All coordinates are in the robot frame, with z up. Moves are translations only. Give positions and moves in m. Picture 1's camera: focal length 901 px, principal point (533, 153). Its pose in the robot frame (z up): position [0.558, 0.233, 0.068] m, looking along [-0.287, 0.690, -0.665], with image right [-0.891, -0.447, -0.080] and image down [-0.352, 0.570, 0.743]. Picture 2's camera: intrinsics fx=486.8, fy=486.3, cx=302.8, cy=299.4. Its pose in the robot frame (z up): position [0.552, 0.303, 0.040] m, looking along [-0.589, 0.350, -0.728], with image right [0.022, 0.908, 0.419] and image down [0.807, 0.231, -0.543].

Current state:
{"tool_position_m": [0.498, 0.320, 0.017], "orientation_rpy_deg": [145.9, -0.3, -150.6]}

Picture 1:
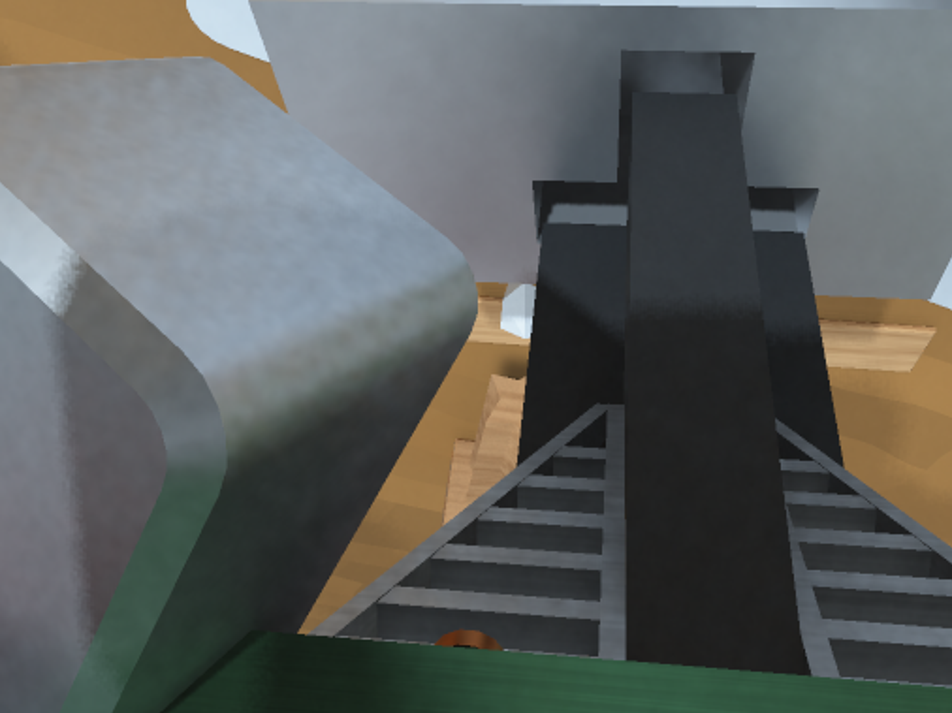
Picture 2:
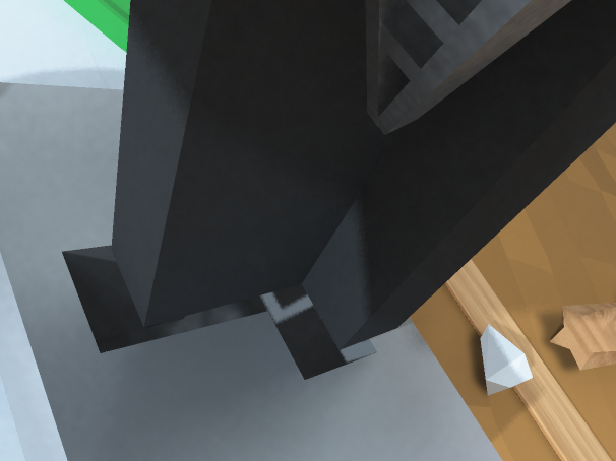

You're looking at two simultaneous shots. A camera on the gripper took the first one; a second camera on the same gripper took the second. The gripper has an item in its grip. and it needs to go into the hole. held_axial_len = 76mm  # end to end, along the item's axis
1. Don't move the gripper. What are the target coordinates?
[0.498, 0.320, 0.017]

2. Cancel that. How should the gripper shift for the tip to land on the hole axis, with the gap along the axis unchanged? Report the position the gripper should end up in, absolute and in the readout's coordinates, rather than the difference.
[0.500, 0.316, 0.017]
